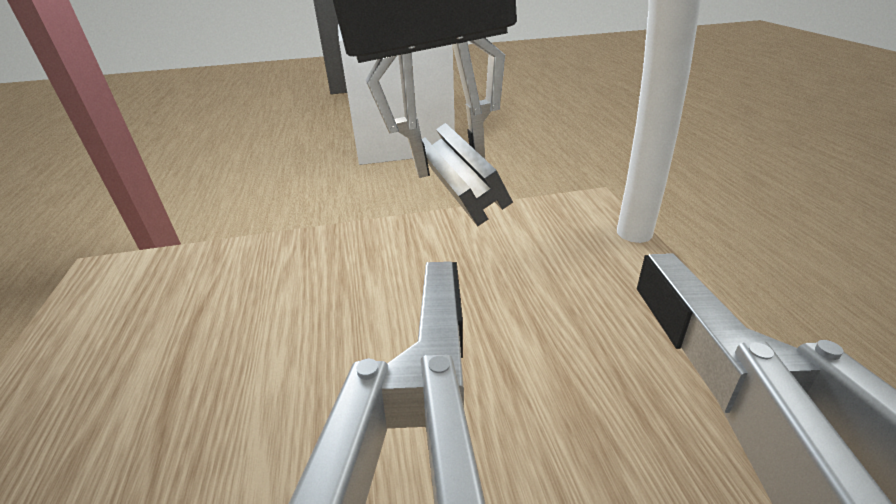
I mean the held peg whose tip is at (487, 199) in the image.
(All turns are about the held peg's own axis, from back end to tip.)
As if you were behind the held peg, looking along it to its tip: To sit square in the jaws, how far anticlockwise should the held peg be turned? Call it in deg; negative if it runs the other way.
21
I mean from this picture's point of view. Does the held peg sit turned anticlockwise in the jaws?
Yes
